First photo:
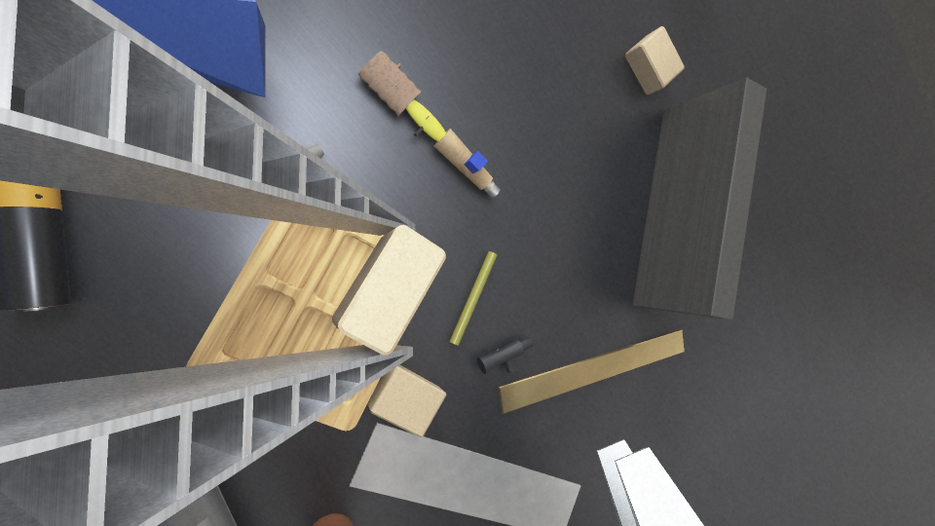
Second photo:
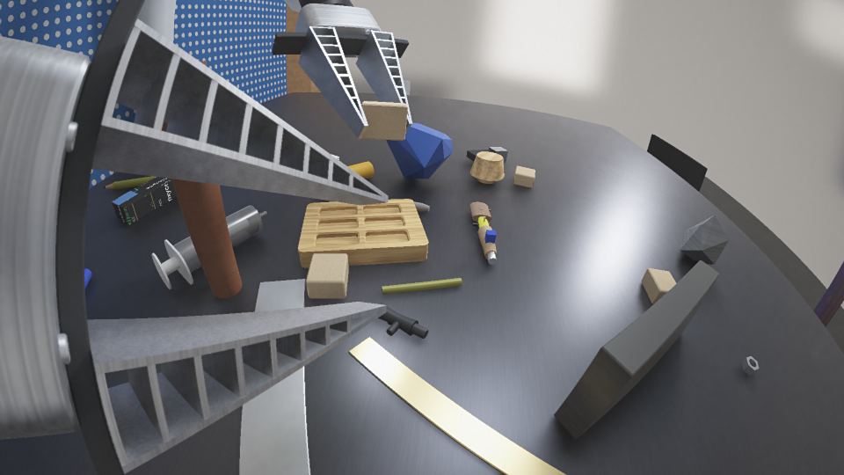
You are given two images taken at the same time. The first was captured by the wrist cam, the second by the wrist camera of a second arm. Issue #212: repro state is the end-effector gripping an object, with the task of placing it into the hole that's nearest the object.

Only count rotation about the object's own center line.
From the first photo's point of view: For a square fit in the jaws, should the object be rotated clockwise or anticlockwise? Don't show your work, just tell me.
anticlockwise

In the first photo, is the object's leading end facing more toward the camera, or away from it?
away

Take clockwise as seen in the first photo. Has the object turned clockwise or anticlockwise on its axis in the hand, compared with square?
clockwise

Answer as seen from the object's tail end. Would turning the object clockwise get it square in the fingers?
no

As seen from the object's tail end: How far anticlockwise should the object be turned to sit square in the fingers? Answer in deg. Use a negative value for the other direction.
+30
